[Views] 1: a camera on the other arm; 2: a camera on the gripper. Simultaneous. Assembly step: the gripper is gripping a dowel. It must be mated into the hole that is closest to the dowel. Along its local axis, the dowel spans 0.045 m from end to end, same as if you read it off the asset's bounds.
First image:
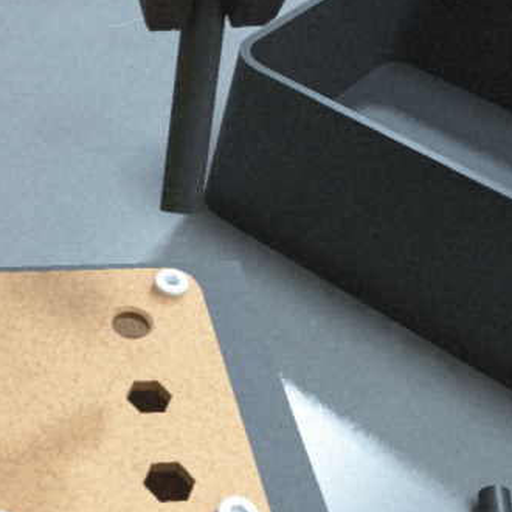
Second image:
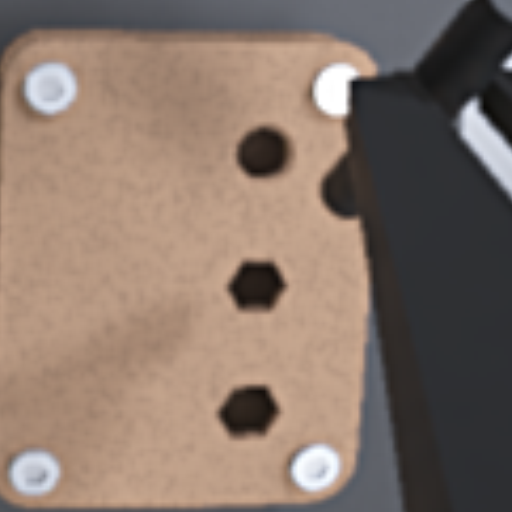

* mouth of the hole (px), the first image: (131, 322)
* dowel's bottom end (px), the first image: (180, 211)
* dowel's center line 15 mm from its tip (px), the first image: (192, 106)
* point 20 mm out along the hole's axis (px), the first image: (149, 229)
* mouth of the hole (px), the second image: (263, 154)
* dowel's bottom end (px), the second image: (347, 192)
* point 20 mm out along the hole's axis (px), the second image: (301, 187)
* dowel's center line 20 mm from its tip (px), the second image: (415, 116)
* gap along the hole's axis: 23.2 mm
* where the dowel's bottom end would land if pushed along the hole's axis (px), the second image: (298, 154)
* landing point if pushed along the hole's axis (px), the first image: (155, 321)
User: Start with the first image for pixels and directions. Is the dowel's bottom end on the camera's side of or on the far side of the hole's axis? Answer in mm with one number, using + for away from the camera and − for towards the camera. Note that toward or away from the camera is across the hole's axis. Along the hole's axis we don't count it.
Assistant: +1.3
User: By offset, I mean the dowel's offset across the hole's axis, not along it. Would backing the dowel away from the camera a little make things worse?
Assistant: Yes
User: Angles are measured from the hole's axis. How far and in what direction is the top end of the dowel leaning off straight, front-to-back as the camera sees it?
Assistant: 32° away from the camera
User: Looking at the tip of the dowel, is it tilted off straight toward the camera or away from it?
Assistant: Toward
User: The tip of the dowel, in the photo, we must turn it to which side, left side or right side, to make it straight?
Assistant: left
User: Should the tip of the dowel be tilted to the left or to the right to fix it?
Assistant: The tip should be tilted to the left.
